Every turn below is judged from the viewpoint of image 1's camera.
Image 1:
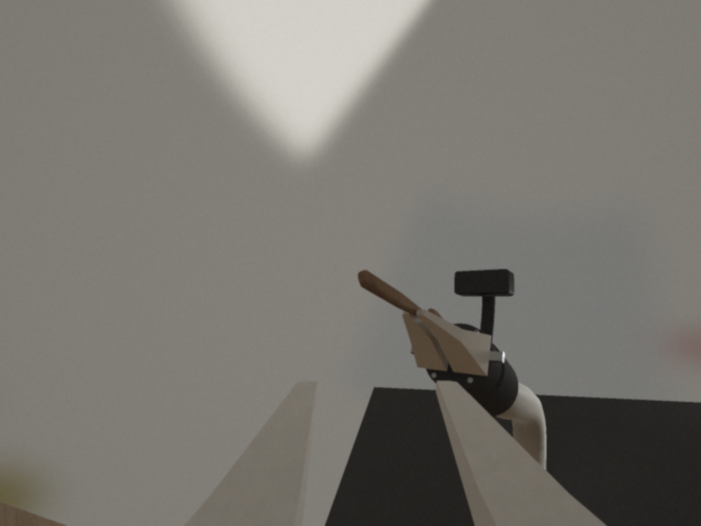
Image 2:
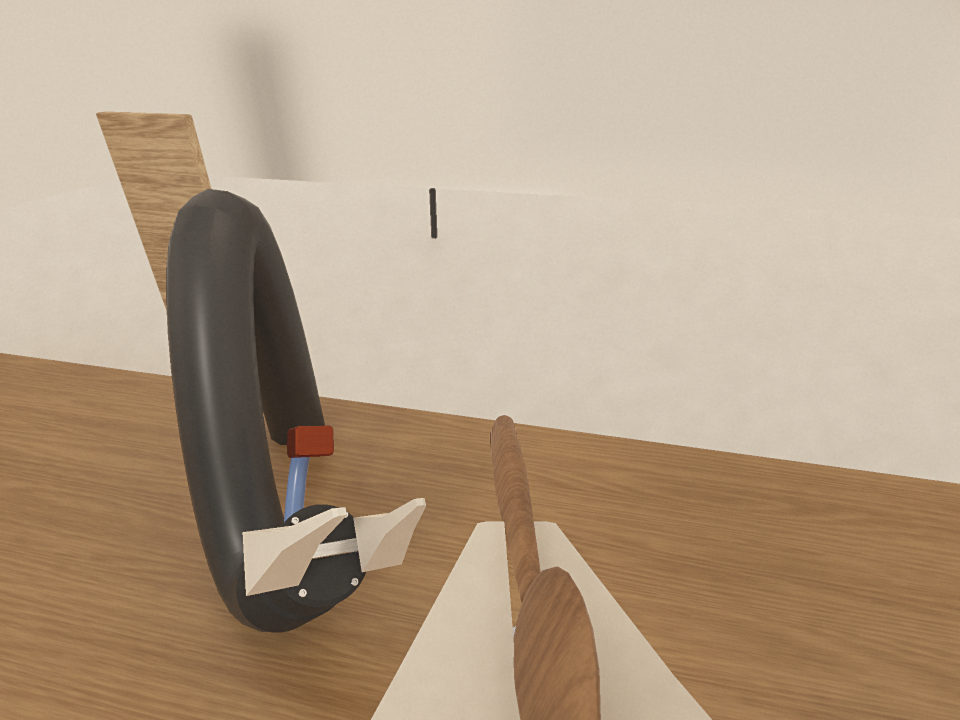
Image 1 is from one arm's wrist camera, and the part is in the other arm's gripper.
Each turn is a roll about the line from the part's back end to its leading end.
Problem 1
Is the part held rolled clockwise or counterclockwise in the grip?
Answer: counterclockwise
